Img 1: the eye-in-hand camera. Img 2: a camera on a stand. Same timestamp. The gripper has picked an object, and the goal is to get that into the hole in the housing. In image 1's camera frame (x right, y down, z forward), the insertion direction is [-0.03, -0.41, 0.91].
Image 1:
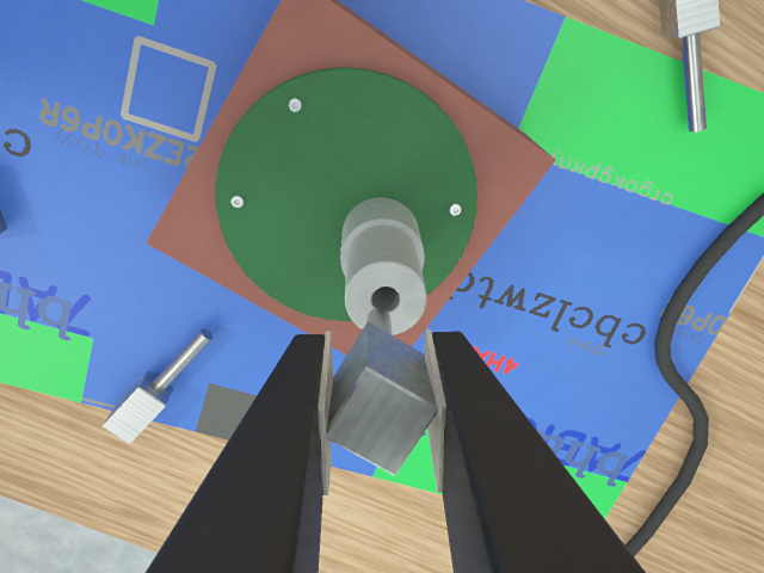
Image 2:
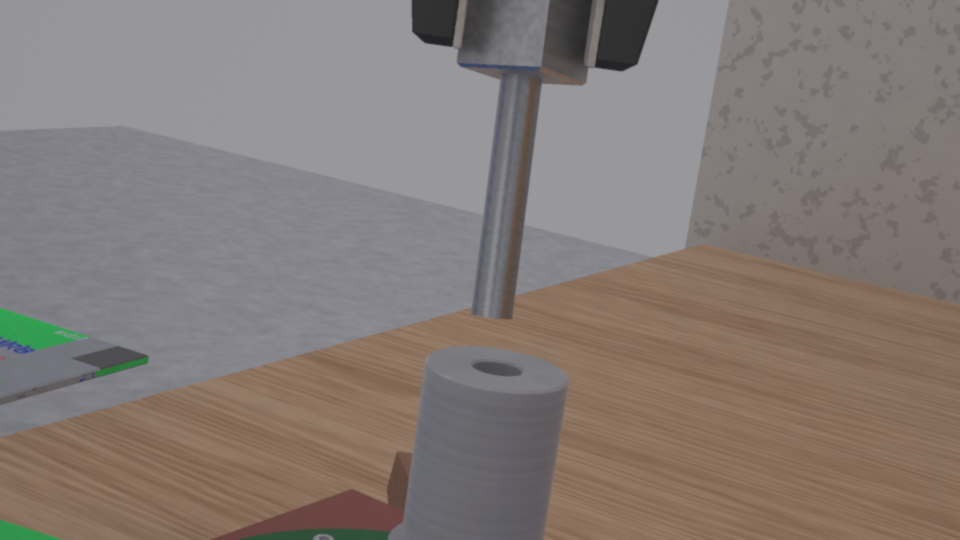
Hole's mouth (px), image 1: (385, 300)
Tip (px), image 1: (378, 319)
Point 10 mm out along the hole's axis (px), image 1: (387, 316)
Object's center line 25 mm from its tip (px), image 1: (379, 349)
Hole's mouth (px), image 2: (497, 367)
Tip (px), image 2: (491, 316)
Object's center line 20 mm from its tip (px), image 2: (508, 185)
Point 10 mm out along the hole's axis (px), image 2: (506, 305)
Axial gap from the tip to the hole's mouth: 8 mm
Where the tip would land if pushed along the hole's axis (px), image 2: (483, 368)
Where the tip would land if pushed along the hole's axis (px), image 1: (378, 306)
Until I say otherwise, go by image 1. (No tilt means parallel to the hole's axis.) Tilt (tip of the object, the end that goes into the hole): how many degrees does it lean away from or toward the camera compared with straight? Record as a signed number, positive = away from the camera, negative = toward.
11°
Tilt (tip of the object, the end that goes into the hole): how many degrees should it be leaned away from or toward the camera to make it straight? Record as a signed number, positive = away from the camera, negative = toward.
-11°
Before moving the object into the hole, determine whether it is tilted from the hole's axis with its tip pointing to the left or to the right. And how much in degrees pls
0°
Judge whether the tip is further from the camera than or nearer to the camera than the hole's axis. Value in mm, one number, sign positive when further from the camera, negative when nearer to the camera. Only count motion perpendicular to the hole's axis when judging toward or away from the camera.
2
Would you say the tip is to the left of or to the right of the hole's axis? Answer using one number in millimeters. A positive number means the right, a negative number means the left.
-2
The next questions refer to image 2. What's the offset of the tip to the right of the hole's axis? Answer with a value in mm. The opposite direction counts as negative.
-2
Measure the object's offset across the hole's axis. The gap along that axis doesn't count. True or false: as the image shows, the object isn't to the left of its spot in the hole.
False
